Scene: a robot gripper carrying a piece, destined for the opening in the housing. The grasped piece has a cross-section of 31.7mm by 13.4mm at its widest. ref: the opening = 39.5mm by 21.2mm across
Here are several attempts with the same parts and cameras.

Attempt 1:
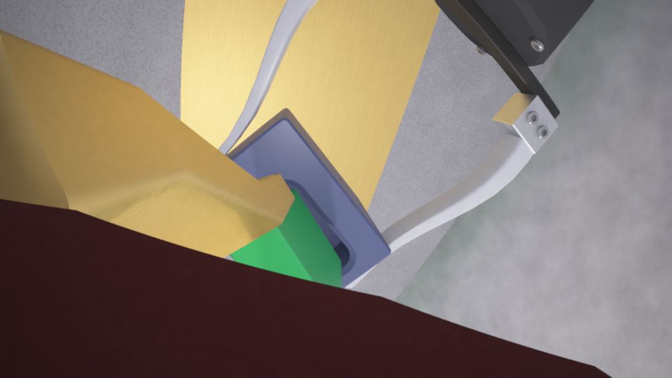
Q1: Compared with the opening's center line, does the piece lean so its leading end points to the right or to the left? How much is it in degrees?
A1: Right, 7°

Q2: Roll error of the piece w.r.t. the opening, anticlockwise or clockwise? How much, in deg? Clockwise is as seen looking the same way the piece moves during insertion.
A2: Clockwise, 6°

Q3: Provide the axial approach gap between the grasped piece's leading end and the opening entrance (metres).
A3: 0.002 m

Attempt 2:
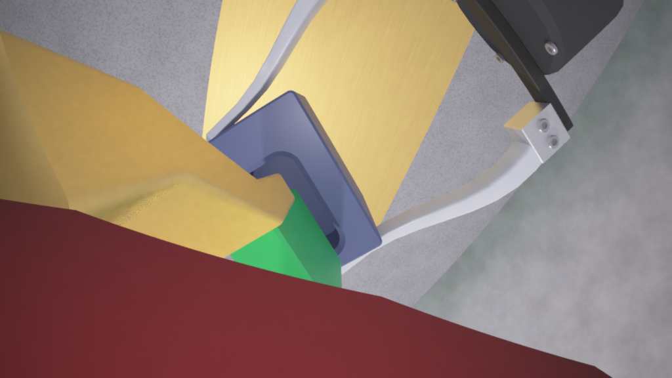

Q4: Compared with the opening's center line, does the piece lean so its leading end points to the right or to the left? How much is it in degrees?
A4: Right, 2°

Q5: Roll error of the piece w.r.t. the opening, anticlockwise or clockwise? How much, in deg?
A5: Anticlockwise, 1°

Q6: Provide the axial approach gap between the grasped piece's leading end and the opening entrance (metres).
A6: 0.004 m

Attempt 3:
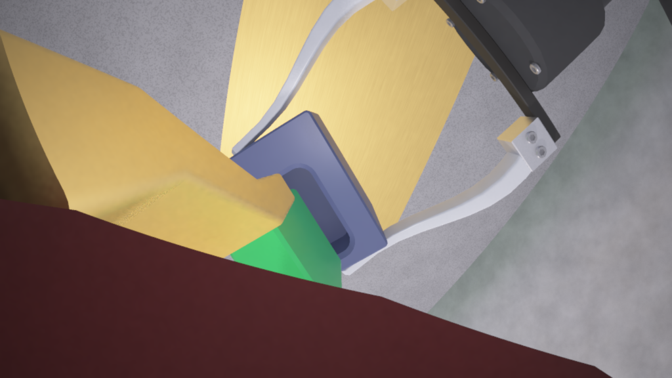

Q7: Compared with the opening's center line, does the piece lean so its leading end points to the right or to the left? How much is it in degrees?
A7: 0°

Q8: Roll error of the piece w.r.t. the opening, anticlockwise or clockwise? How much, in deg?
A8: 0°

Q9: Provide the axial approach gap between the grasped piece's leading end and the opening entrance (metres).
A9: 0.021 m

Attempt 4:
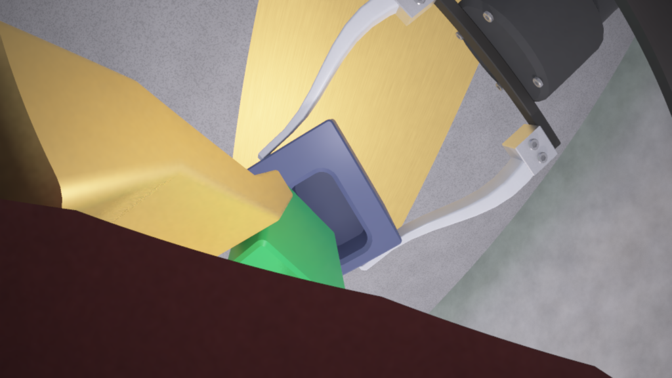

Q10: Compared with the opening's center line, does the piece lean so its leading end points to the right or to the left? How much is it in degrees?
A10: Left, 6°

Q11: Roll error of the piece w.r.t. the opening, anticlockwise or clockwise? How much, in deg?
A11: Anticlockwise, 9°

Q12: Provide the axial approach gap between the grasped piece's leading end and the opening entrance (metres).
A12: 0.035 m

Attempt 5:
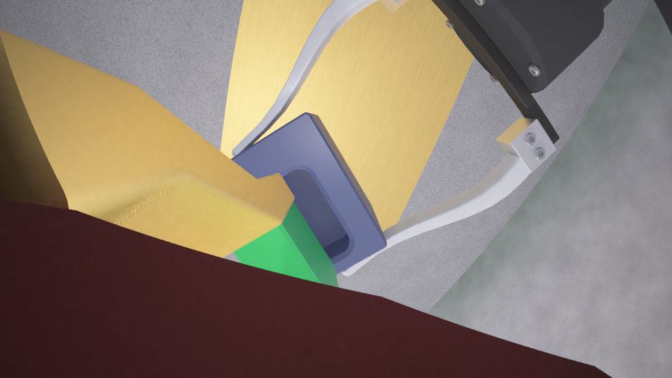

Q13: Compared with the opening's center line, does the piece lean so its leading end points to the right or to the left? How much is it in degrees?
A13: Left, 3°

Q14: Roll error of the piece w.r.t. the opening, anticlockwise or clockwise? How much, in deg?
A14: 0°

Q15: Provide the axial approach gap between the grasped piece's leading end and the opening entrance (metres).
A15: 0.022 m

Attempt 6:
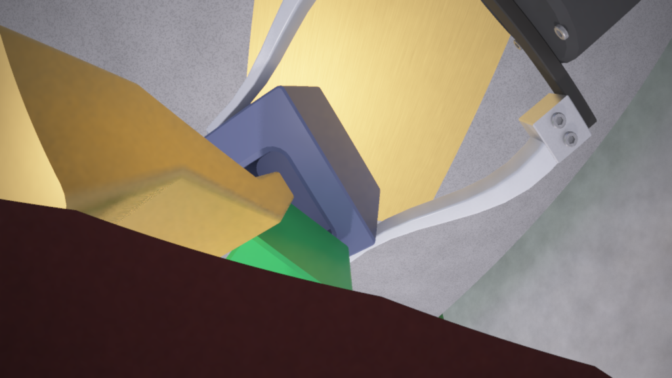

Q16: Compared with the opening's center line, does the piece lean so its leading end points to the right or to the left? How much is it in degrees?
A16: Left, 8°

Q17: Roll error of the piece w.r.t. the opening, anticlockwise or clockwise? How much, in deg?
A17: Anticlockwise, 21°

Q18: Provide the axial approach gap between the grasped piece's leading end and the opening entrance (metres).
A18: 0.004 m

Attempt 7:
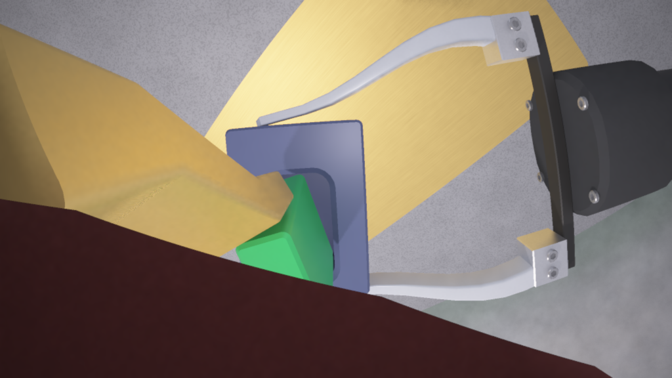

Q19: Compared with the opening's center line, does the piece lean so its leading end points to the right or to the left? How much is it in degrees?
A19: Left, 3°

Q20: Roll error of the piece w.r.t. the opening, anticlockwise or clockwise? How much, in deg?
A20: Anticlockwise, 15°

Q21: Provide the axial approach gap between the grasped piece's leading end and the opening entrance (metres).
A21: 0.002 m

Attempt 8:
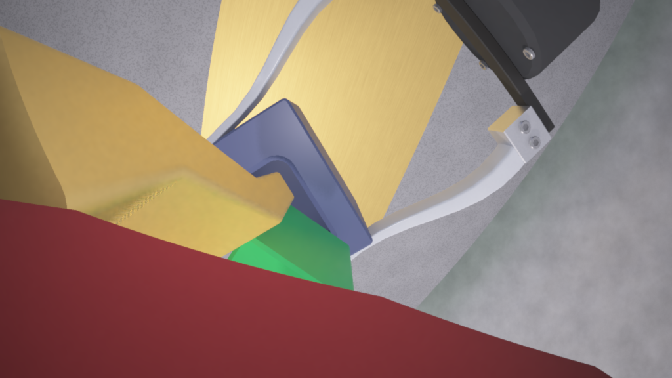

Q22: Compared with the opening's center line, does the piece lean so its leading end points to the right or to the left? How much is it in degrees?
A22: Right, 3°

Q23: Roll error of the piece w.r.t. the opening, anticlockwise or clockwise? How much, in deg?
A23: Anticlockwise, 23°

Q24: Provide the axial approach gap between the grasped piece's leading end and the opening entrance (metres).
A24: 0.011 m
